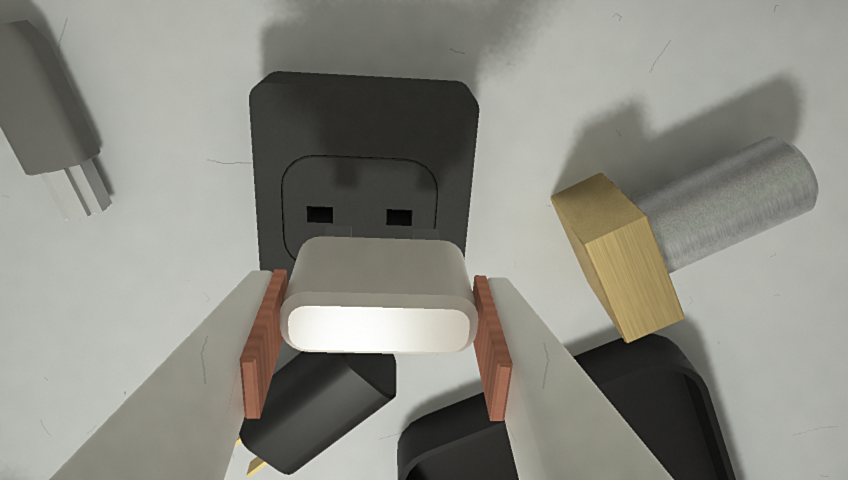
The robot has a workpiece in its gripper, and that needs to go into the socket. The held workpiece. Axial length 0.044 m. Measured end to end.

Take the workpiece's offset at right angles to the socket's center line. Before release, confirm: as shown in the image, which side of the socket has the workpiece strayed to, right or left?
Right
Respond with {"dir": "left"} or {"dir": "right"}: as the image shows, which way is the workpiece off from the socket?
{"dir": "right"}
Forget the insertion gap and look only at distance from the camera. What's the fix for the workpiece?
Move it away from the camera.
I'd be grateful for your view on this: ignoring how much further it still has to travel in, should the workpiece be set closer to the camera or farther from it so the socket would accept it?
farther
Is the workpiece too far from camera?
No
